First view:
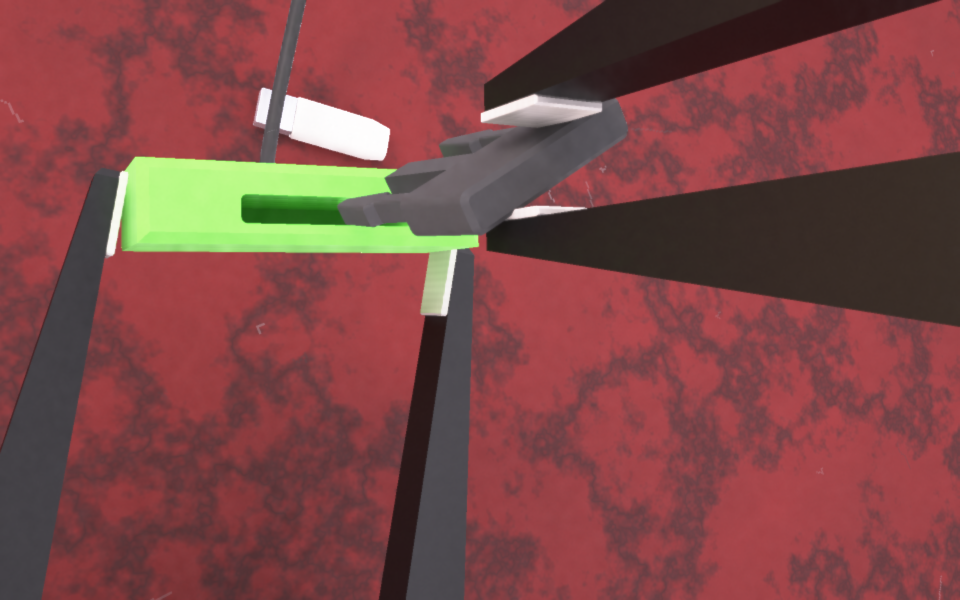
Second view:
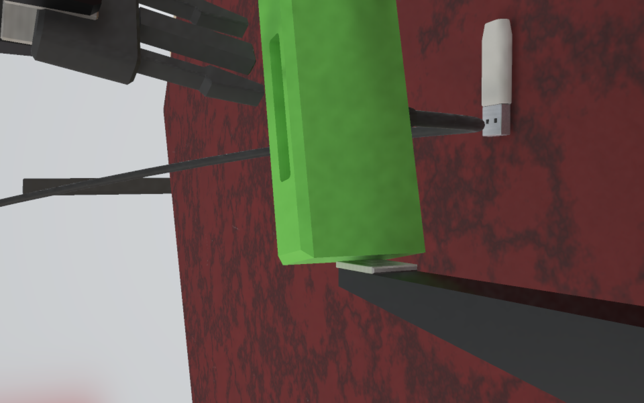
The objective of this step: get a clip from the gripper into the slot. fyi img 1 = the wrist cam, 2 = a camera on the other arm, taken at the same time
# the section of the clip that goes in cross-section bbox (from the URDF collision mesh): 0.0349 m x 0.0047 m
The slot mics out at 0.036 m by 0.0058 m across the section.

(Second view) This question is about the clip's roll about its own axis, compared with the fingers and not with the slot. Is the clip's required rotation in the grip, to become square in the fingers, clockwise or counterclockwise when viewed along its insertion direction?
Clockwise
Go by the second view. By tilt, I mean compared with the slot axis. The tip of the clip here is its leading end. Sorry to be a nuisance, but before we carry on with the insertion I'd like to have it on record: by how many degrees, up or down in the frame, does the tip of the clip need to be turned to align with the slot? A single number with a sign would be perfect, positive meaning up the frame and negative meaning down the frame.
+10.1°
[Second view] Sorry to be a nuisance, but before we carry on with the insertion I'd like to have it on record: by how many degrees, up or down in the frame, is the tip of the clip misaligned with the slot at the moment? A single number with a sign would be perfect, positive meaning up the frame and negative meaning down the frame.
-10.1°
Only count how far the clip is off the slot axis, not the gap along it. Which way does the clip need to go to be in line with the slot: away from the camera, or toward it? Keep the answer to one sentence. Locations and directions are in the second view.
It needs to go toward the camera.
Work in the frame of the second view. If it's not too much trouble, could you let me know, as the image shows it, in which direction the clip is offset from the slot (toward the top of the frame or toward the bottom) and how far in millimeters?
Toward the top of the frame, 10.6 mm
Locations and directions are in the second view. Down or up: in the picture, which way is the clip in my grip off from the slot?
up
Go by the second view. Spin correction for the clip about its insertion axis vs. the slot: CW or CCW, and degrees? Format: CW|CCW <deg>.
CW 29.9
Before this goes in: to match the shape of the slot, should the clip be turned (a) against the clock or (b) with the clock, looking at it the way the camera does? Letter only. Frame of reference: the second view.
b
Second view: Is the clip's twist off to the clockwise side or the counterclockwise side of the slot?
counterclockwise
